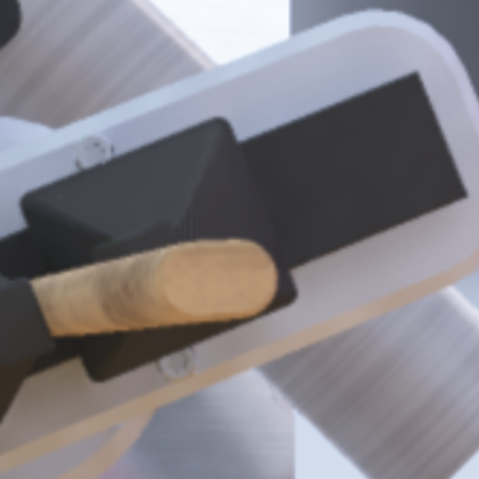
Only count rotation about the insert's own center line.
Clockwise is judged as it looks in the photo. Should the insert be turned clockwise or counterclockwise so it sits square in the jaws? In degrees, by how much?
19° counterclockwise

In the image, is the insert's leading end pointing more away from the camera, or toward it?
Toward

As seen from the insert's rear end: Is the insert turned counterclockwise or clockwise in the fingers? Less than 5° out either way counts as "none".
Counterclockwise
